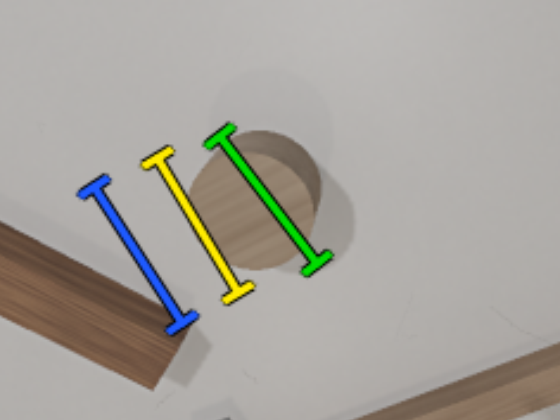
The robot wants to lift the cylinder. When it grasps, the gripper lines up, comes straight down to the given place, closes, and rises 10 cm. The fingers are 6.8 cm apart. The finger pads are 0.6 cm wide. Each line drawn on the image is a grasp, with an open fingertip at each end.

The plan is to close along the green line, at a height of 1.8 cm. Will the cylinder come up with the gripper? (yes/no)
yes
